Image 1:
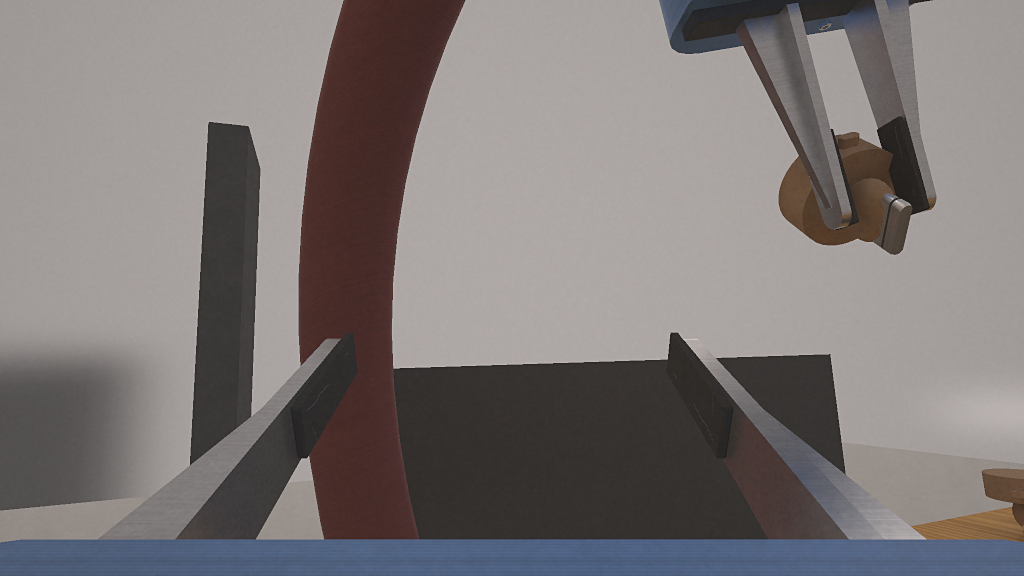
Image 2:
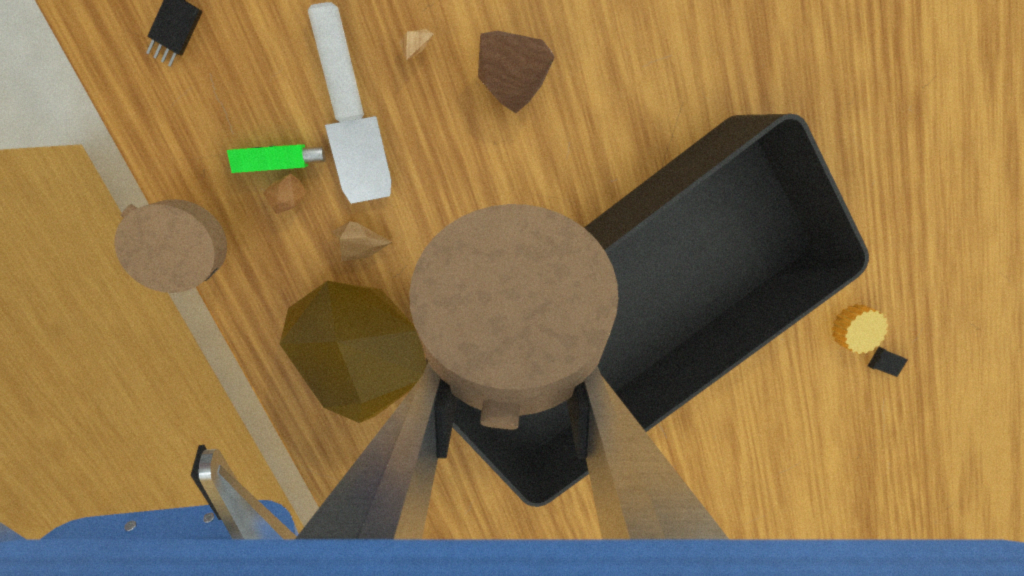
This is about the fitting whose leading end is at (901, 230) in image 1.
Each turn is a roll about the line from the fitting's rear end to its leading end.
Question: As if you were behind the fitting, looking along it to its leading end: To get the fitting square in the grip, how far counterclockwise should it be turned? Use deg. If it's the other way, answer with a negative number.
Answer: 7
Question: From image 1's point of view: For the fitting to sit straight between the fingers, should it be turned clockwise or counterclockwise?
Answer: Clockwise
